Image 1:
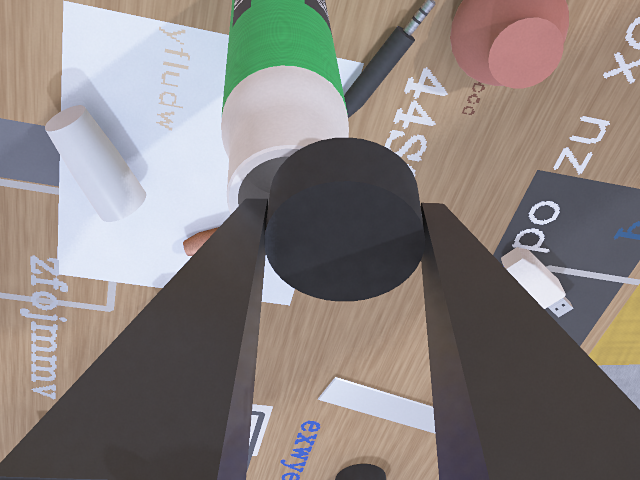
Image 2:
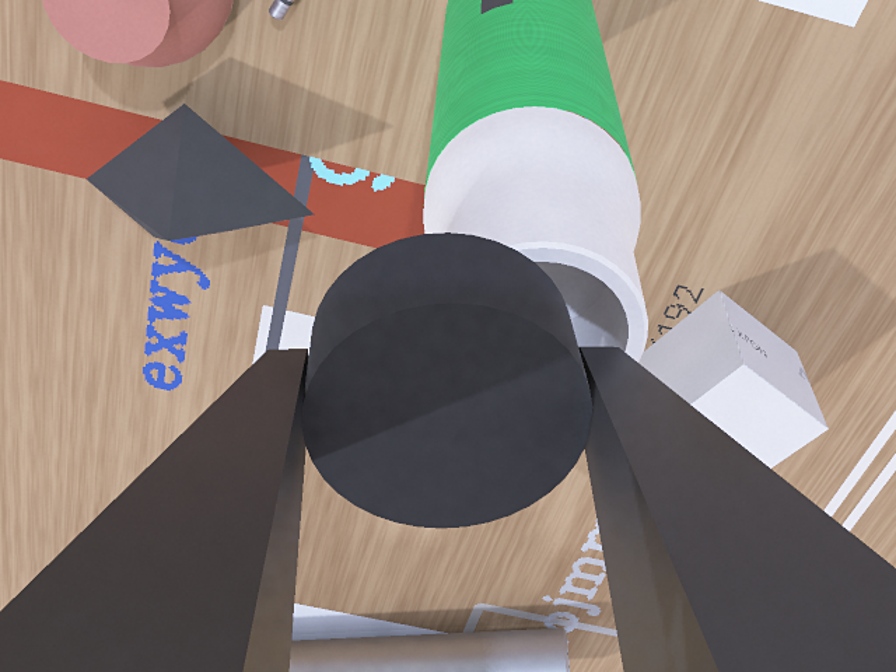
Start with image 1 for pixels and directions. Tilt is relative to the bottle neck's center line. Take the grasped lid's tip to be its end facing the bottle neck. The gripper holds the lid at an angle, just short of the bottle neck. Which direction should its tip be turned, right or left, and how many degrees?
Left, 5 degrees
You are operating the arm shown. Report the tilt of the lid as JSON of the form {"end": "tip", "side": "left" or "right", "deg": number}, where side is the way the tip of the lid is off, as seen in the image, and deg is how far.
{"end": "tip", "side": "right", "deg": 5}
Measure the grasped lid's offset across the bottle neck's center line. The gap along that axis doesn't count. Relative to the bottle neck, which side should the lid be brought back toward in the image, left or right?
Left
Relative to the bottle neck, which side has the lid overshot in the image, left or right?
Right
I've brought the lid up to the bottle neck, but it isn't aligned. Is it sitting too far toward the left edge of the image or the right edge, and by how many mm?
The right edge, 11 mm
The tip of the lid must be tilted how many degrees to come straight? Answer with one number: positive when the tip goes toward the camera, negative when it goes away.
-2°
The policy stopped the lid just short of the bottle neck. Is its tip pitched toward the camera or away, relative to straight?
Its tip is pitched toward the camera.
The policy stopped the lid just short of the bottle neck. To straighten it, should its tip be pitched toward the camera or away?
Its tip should be pitched away from the camera.
